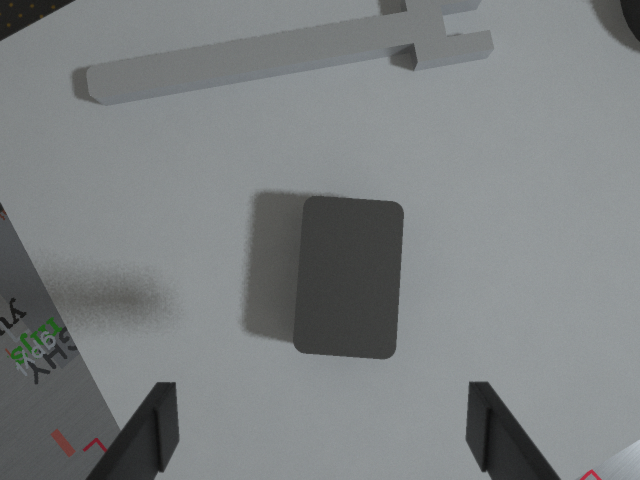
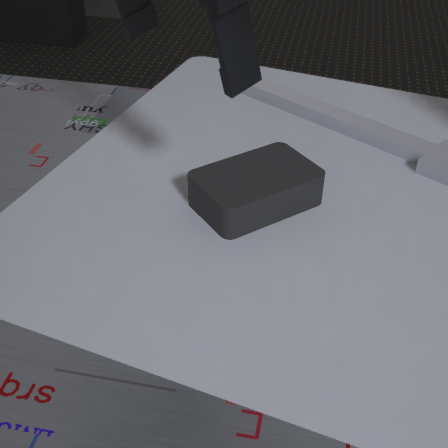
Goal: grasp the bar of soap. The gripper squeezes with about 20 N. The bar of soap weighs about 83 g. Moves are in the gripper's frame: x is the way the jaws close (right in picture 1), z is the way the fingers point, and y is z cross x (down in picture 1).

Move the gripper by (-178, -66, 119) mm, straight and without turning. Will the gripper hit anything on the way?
No.

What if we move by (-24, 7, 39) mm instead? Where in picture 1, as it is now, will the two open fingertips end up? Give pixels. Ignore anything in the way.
(150, 373) and (375, 372)

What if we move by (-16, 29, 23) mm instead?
(159, 447) and (401, 447)

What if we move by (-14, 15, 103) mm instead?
(212, 331) and (379, 331)

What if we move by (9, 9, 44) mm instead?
(233, 371) and (453, 371)

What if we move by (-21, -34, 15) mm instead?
(122, 295) and (395, 294)

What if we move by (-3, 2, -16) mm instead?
(149, 448) and (474, 448)

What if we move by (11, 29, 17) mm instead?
(227, 456) and (477, 456)
